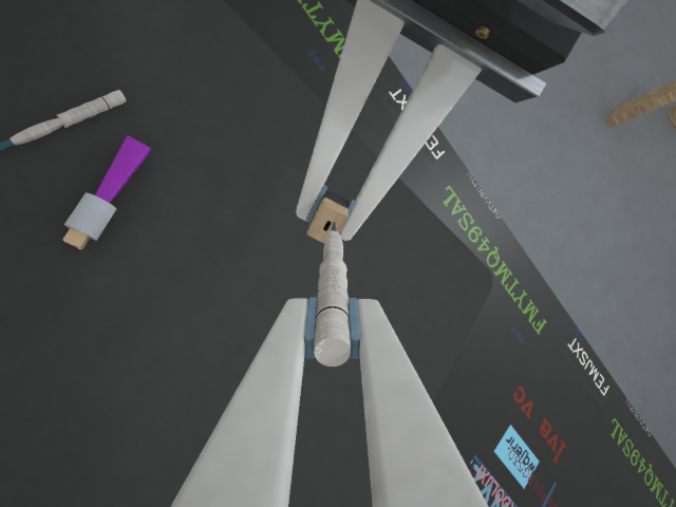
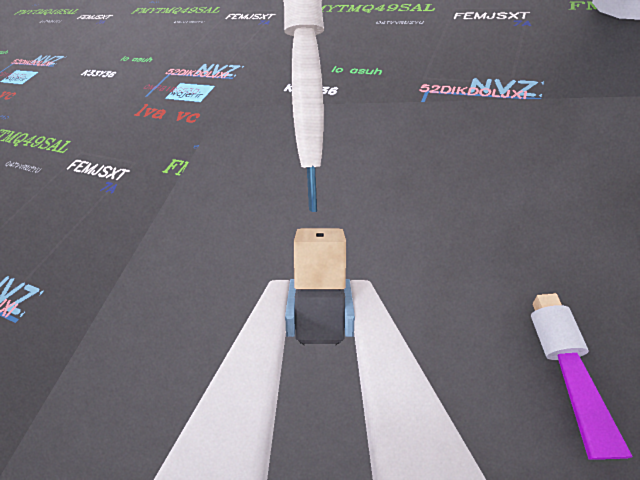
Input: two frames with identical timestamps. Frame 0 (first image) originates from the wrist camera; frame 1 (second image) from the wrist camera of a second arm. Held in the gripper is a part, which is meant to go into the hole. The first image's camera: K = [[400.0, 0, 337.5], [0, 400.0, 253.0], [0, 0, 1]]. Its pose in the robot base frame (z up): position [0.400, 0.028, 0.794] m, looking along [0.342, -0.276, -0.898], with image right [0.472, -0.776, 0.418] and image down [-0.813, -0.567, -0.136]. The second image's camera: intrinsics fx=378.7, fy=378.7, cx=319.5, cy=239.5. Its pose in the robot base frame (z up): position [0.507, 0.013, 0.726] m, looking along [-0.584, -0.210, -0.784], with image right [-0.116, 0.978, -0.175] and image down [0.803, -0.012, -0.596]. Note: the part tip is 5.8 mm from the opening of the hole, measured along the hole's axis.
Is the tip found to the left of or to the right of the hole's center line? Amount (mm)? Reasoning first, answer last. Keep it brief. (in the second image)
Tip at (313, 210), hole at (319, 234)
Gap along the axis ≈ 5.8 mm
Pushed straight in, it lands at (313, 237)
Its miss has a component of 6.8 px left
Scale that way ≈ 4.58 px/mm
Offset = 6.8 / 4.58 = 1.5 mm
=> left, 1.5 mm
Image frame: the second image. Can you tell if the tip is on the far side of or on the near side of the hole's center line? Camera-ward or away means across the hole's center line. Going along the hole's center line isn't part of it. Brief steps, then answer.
The second image: tip at (313, 210), hole at (319, 234)
The first image: tip at (333, 226), hole at (327, 226)
Let g be the gap along the axis, d the offset away from the second image's camera, and s the offset to the right in the second image
s ≈ -1.5 mm
In the second image it looks 5.1 mm out along the axis: 0.98 g + 0.22 d = 5.1
In the first image it looks -0.2 mm out along the axis: 0.33 g + 0.9 d - 0.27 s = -0.2
Solving: g = 5.8 mm, d = -2.8 mm
=> near side
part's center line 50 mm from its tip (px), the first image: (332, 298)
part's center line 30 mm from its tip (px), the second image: (305, 57)
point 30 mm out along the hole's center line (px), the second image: (319, 91)
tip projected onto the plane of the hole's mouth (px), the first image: (334, 221)
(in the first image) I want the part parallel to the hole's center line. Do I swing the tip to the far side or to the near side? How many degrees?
far side, 1 degree
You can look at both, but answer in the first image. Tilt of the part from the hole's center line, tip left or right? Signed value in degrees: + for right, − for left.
-2
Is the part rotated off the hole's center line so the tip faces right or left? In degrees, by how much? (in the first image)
left, 2 degrees
